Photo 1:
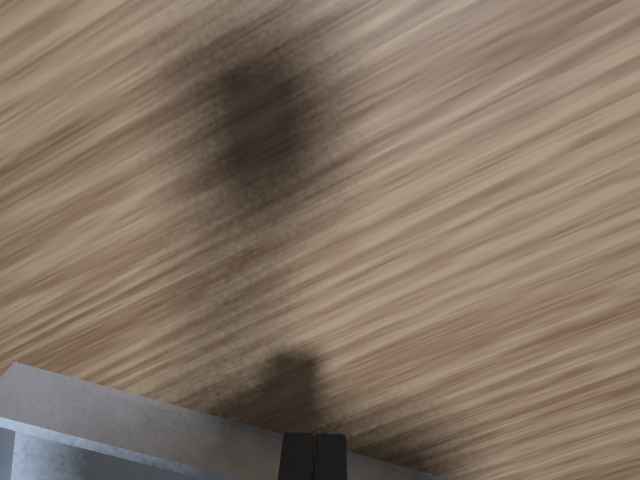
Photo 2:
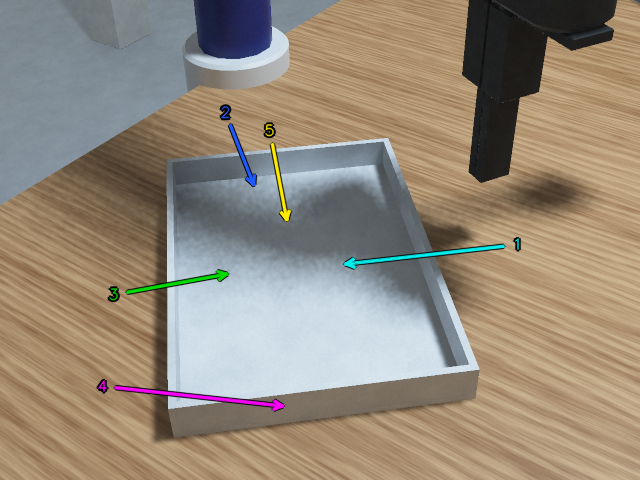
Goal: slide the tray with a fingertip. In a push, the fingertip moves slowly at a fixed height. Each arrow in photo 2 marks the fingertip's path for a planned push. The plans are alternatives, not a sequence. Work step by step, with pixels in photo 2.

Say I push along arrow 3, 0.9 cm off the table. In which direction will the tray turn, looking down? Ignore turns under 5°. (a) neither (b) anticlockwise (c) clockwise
Center of mass: (299, 269)
Path: (127, 292) to (226, 274)
Looking along the push, its line passes 0.3 cm left of the center of mass.
That leaves almost no lever to turn it.
Answer: a

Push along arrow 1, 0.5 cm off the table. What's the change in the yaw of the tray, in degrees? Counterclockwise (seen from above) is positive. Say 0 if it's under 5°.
Center of mass: (299, 269)
Path: (503, 246) to (346, 263)
The line of the push goes through the center of mass.
That leaves almost no lever to turn it.
Answer: 0

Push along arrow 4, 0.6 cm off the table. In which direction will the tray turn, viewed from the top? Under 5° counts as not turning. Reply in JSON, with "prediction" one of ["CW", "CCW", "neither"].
Center of mass: (299, 269)
Path: (116, 387) to (282, 406)
Looking along the push, its line passes 10.4 cm right of the center of mass.
Pushing on the right turns it counterclockwise.
Answer: {"prediction": "CCW"}
